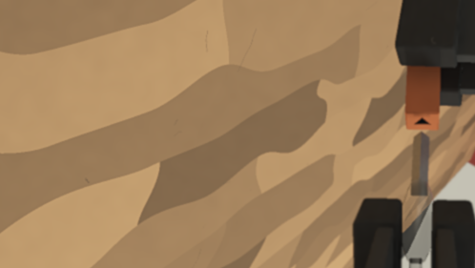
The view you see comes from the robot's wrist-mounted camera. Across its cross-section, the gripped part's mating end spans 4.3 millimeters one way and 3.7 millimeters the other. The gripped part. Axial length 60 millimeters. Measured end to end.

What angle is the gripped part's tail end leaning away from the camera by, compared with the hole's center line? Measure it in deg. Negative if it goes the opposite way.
1
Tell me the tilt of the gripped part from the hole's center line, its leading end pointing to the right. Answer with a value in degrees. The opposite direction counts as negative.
1
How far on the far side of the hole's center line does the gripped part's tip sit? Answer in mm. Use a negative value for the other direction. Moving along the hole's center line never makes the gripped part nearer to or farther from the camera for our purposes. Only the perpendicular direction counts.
-1.0
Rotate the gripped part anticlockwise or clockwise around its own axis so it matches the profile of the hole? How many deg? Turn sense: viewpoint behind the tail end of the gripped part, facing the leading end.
Can't tell exactly from this view: somewhere between 21° clockwise and 8° anticlockwise. I'd look again from closer, or from another side.
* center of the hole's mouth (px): (422, 122)
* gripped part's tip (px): (421, 134)
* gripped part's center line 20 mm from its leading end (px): (418, 208)
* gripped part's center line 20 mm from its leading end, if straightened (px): (419, 207)
